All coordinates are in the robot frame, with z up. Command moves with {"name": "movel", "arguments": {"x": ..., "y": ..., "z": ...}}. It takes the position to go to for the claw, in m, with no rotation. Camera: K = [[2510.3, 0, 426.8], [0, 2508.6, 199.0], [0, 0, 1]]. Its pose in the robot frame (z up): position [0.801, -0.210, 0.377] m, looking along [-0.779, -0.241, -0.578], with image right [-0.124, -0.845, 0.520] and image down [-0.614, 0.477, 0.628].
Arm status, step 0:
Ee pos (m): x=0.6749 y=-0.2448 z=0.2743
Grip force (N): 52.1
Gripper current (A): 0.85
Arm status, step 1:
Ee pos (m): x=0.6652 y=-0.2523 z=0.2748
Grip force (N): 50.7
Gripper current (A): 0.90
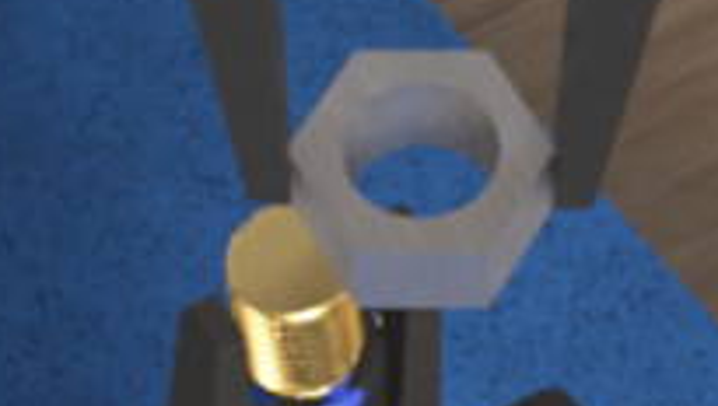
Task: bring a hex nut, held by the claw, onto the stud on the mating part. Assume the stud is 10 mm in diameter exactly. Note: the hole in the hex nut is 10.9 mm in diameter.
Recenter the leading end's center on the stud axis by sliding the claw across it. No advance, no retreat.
{"name": "movel", "arguments": {"x": 0.6664, "y": -0.2439, "z": 0.2699}}

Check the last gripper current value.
0.90 A
